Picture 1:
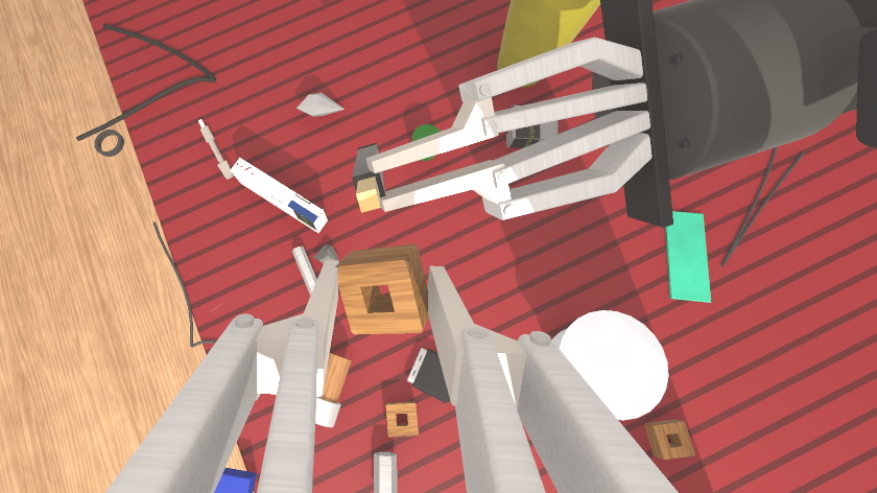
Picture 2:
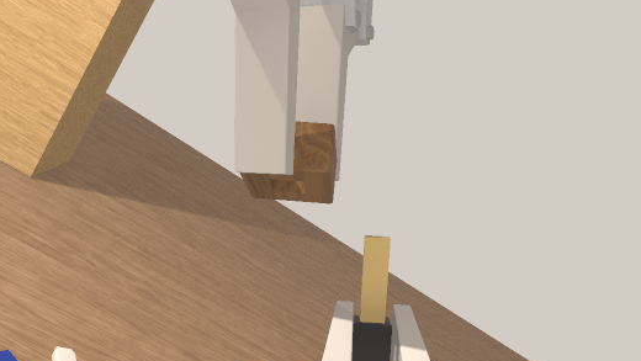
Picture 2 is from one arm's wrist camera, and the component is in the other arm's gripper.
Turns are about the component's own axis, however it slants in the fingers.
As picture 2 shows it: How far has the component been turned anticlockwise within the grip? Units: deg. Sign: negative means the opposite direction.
-18
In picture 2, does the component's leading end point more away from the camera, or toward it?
toward
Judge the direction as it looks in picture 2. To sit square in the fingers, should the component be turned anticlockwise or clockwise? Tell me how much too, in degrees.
18° anticlockwise
